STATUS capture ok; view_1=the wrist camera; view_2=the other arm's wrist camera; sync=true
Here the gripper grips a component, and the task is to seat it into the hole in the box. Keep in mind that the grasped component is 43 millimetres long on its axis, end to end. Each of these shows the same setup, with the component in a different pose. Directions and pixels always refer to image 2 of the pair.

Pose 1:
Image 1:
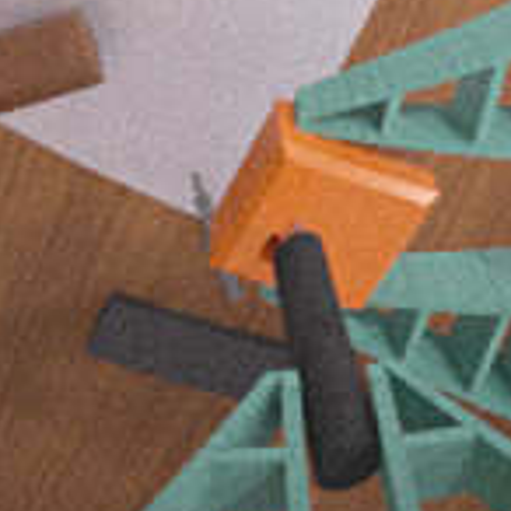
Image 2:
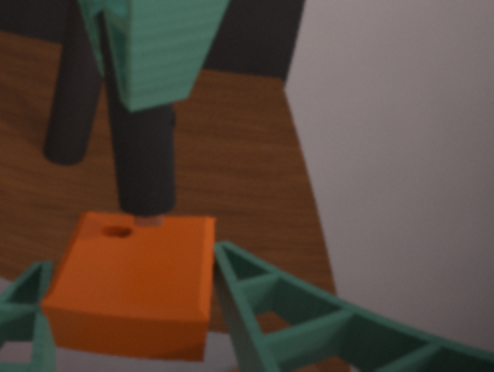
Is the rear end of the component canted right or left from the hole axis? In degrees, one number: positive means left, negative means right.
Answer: 1
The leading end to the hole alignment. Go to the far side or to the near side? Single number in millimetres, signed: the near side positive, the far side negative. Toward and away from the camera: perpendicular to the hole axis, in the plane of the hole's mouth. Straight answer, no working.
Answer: -1.5
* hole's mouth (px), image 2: [116, 231]

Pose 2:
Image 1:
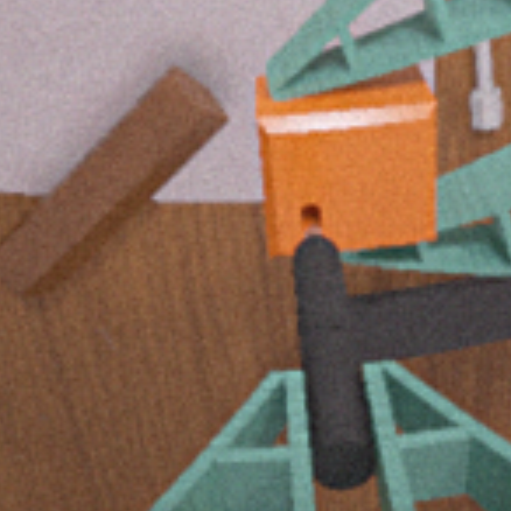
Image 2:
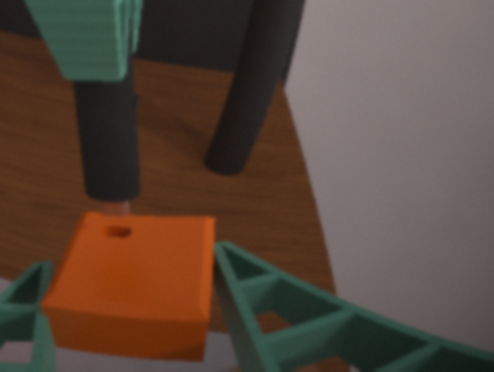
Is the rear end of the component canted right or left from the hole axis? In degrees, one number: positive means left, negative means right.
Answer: 0
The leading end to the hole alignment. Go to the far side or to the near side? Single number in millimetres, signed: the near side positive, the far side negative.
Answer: 0.0
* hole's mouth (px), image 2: [116, 231]

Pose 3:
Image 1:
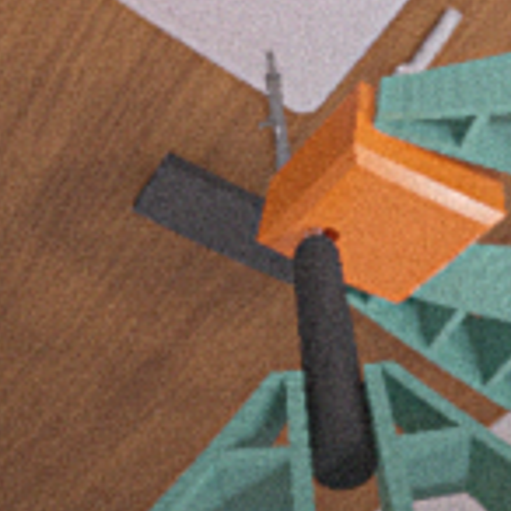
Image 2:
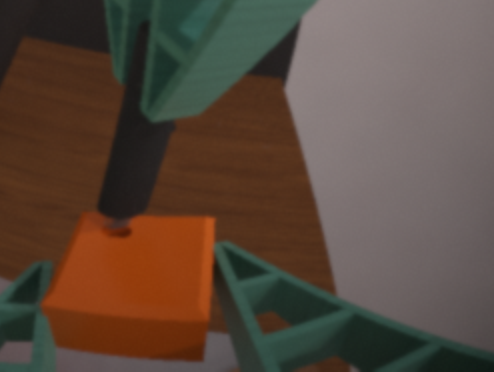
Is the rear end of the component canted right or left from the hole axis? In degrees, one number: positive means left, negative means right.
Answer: -13
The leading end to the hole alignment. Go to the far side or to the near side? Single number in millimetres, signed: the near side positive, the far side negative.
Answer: 1.6
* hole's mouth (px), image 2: [116, 231]

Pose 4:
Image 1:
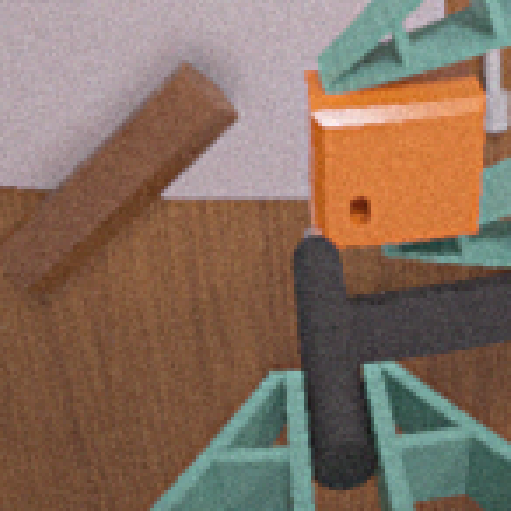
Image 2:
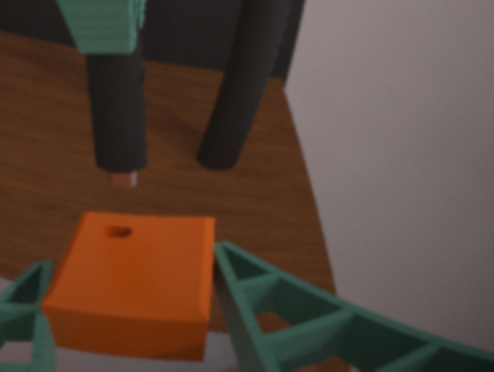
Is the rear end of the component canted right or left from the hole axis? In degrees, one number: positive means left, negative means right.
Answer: 0
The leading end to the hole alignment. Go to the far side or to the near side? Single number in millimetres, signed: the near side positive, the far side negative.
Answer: 7.3
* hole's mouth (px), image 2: [116, 231]

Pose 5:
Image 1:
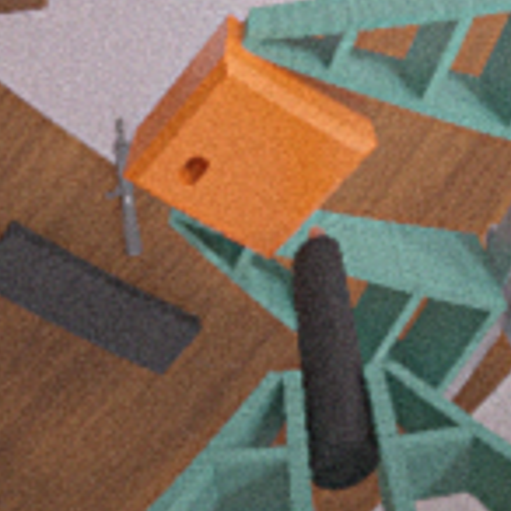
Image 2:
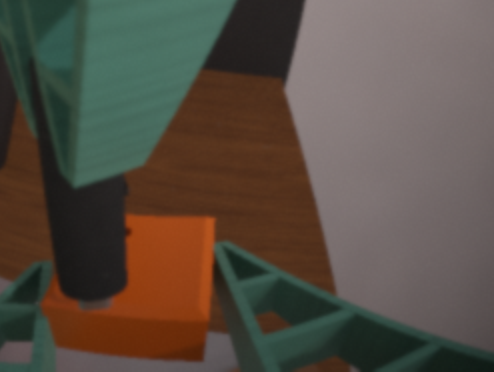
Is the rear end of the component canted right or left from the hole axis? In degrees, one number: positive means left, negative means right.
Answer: -1
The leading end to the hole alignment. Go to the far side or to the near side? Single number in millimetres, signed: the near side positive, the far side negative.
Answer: -19.9
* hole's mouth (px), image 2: [116, 231]

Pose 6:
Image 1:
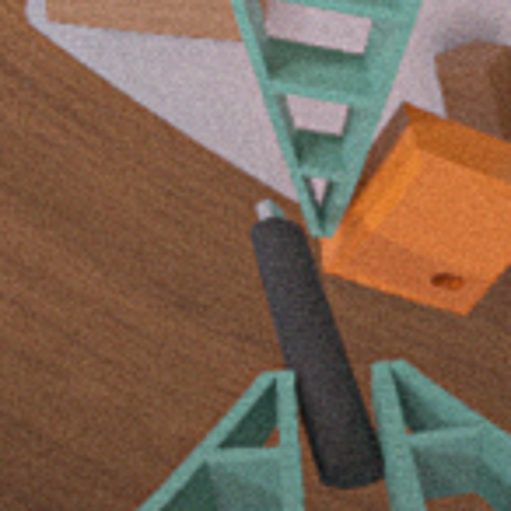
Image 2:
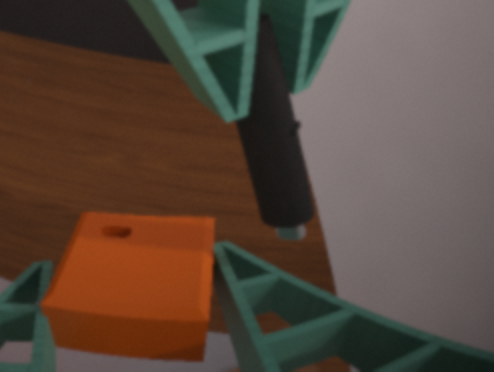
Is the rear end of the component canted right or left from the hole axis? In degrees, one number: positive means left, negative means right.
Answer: 15
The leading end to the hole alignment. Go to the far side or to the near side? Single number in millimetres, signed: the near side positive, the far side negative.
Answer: -2.6
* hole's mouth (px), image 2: [116, 231]
